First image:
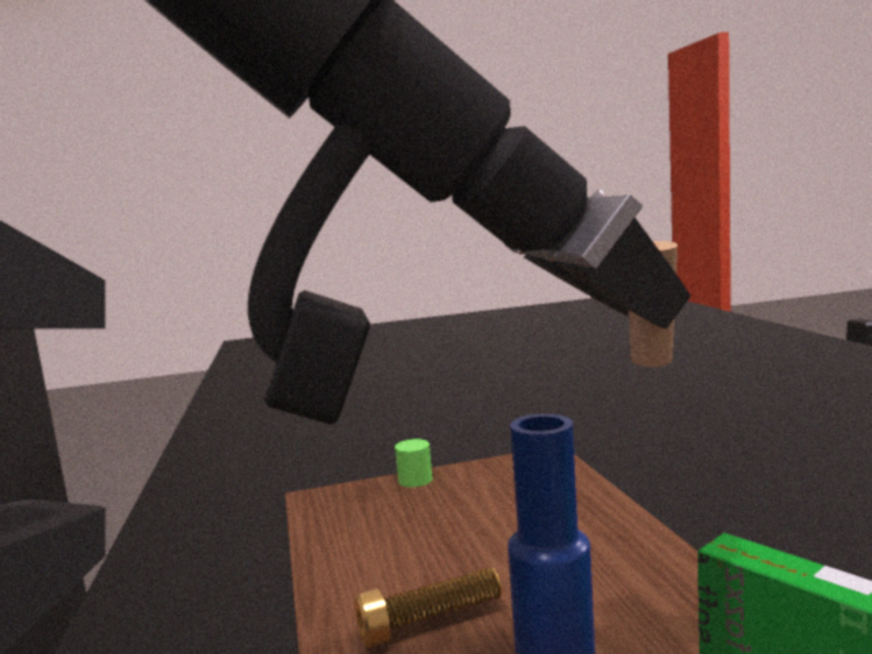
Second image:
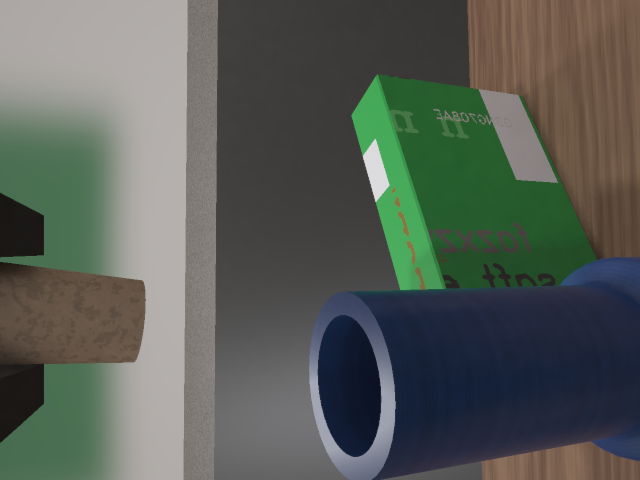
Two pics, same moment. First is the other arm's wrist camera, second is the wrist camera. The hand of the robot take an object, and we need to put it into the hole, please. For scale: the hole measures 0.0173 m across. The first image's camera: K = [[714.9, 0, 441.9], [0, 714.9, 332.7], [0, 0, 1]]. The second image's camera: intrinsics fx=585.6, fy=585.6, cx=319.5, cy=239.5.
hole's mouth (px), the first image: [541, 423]
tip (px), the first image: [651, 360]
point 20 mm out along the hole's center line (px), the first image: [538, 371]
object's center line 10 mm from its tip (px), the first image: [651, 334]
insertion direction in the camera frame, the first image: [0.08, 0.98, 0.19]
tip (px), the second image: [137, 320]
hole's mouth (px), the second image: [346, 384]
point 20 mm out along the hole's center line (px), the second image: [185, 400]
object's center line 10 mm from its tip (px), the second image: [77, 317]
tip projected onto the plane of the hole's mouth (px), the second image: [243, 316]
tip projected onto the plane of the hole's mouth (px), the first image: [652, 410]
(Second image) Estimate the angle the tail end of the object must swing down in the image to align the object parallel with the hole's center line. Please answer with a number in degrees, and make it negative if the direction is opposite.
+6
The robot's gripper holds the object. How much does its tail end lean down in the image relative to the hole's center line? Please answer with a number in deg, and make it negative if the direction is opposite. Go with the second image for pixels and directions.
-6
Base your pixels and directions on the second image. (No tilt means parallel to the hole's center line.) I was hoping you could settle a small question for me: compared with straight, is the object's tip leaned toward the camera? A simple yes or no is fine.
No
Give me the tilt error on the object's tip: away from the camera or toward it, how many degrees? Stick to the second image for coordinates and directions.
Away from the camera, 2°
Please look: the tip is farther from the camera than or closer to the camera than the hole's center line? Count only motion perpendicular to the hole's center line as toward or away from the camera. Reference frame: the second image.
farther
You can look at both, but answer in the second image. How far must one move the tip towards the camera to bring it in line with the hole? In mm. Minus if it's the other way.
+41.8
